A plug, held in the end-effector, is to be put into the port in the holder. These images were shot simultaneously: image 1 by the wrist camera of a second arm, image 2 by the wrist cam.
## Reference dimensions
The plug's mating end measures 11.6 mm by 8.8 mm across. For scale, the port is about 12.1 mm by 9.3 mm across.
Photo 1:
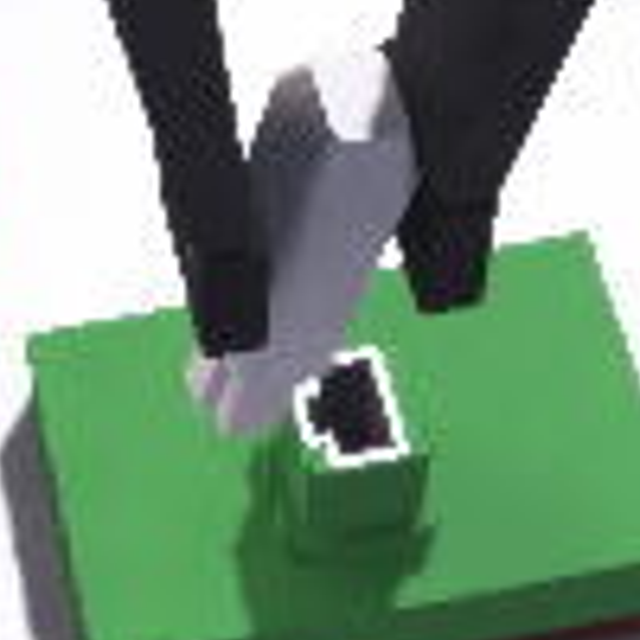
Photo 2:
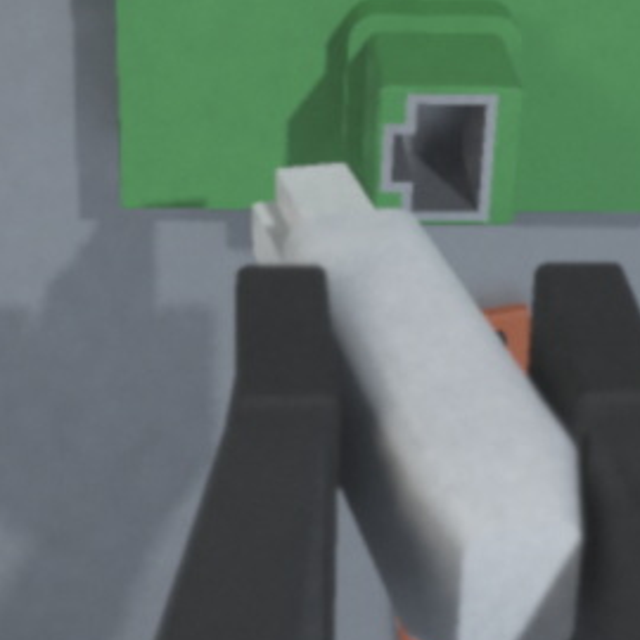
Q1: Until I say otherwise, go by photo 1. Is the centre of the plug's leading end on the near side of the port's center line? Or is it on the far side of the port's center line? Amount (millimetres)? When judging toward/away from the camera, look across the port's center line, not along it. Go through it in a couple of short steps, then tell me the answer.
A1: Photo 1: leading end at (236, 389), port at (354, 407)
Photo 2: leading end at (309, 221), port at (448, 158)
Let g be the gap along the axis, d the offset away from photo 1's camera, and s the offset to the right in photo 1
s ≈ -13.5 mm
In photo 1 it looks 0.2 mm out along the axis: 0.45 g + 0.89 d + 0.04 s = 0.2
In photo 2 it looks 2.3 mm out along the axis: 0.43 g - 0.74 d + 0.52 s = 2.3
Solving: g = 12.4 mm, d = -5.4 mm
So: 5.4 mm to the near side
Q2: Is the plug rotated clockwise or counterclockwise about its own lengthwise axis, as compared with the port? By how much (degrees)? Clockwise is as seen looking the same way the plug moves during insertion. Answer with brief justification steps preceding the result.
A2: Across its leading end, its midline runs from (199, 393) to (273, 385)
Matched to the port, that would run from (199, 392) to (274, 386)
So it's rolled about 1° counterclockwise
So: 1° counterclockwise
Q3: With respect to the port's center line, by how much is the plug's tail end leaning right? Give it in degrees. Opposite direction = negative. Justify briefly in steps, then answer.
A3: Leading end at (236, 389)
50 mm back along its center line: (342, 135)
If it were straight, that would be at (245, 155)
The difference has a component of 95.4 px right
At about 10.18 px/mm, that's 95.4 / 10.18 = 9.4 mm
Its tail end leans asin(9.4 / 50) = 11° that way, so its leading end points left
So: 11
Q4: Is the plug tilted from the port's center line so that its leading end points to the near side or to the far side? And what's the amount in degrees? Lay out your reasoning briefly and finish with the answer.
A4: Leading end at (236, 389)
50 mm back along its center line: (342, 135)
If it were straight, that would be at (245, 155)
The difference has a component of 33.6 px to the far side
At about 8.57 px/mm, that's 33.6 / 8.57 = 3.9 mm
Its tail end leans asin(3.9 / 50) = 4° that way, so its leading end points to the near side
So: 4° to the near side
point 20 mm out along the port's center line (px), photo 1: (363, 324)
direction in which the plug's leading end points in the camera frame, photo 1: [-0.13, 0.63, 0.77]
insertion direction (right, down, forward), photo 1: [0.07, 0.59, 0.80]
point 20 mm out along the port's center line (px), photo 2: (472, 249)
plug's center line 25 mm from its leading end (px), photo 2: (382, 351)
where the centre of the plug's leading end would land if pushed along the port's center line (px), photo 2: (304, 166)
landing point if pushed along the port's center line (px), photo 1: (235, 438)
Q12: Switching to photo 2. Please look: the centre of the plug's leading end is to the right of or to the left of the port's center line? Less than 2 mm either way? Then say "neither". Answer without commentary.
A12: left
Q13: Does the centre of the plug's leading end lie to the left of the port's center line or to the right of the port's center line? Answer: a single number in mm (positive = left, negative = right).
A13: 14.5
